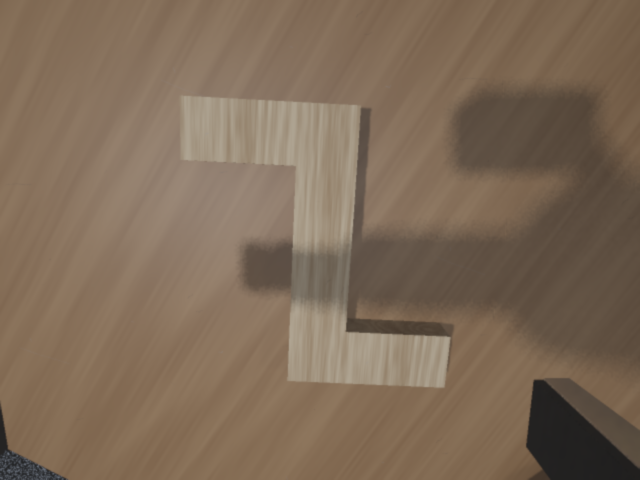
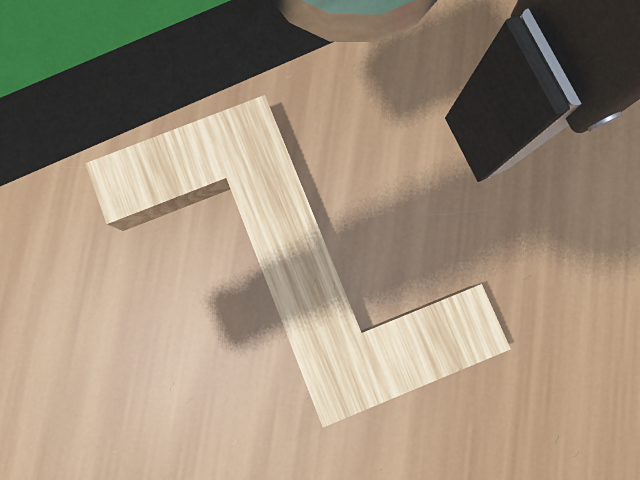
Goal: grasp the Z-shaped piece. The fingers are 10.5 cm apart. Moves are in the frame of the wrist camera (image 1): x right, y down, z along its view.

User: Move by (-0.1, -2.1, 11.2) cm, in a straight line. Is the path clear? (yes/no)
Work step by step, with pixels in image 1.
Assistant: Path of the gripper's tip: (267, 413) to (297, 267)
Height above the table: 12.7 cm to 1.4 cm
Nothing is in the way.
Answer: yes

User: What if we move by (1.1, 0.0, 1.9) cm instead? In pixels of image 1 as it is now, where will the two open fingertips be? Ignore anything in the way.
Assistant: (110, 378) and (528, 378)
